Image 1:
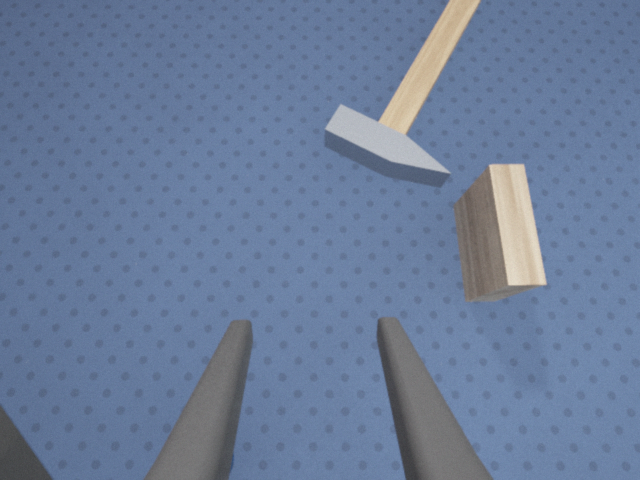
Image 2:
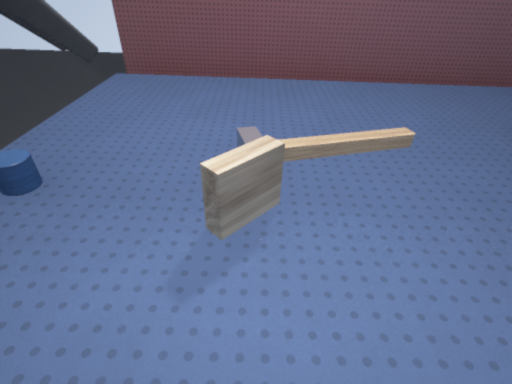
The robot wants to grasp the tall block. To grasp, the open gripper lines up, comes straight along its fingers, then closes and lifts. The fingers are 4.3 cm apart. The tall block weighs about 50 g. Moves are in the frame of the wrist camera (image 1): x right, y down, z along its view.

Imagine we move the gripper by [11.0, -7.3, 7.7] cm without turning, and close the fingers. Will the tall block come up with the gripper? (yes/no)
no

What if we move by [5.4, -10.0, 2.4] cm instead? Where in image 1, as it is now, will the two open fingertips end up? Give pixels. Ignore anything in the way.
[395, 71] and [501, 70]

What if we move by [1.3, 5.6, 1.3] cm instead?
[292, 471] and [405, 468]

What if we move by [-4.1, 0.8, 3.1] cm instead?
[167, 333] and [269, 331]

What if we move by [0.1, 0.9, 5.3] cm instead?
[273, 324] and [362, 322]
